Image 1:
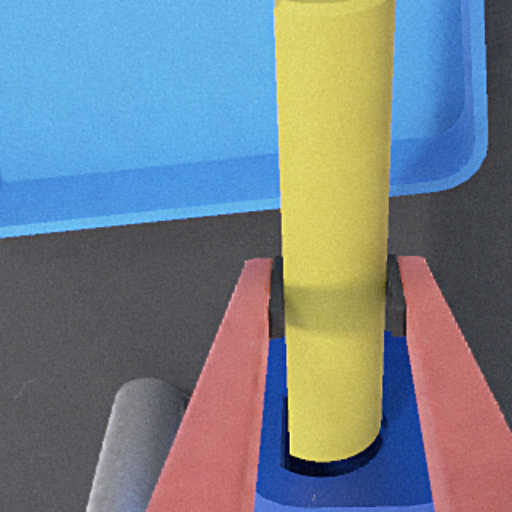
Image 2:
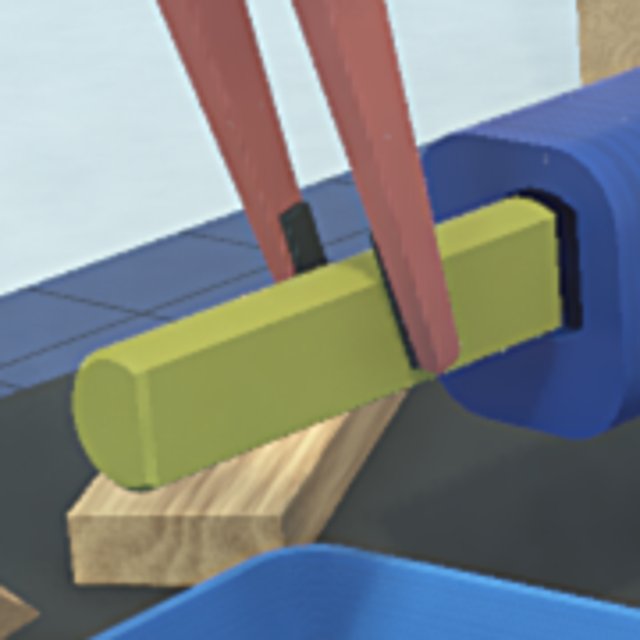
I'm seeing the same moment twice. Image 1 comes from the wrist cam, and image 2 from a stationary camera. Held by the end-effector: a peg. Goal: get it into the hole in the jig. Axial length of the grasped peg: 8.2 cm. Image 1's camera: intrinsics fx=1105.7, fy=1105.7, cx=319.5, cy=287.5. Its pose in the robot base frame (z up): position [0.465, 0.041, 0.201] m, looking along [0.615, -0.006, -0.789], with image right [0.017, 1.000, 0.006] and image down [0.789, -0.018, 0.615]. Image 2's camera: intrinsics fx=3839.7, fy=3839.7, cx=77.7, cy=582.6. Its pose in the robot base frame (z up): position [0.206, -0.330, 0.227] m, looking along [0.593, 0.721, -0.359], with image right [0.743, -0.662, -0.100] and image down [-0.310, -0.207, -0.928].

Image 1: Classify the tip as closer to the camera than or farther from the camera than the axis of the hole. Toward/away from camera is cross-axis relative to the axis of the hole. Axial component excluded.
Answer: closer
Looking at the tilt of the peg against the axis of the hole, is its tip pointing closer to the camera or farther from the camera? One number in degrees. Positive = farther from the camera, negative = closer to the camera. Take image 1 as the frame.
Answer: 0
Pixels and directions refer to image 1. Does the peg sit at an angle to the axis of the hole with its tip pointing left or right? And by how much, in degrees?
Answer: 0°
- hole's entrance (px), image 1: (322, 428)
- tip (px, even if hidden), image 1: (323, 423)
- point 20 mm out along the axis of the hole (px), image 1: (321, 342)
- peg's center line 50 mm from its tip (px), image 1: (321, 182)
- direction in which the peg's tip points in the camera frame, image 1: [0.01, 0.79, 0.61]
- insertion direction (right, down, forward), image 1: [0.01, 0.79, 0.61]
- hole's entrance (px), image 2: (542, 264)
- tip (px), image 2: (533, 263)
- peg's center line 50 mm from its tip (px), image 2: (288, 357)
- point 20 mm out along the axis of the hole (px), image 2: (449, 301)
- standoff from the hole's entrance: 1.8 mm
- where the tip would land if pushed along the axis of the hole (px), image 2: (541, 260)
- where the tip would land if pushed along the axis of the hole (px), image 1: (323, 431)
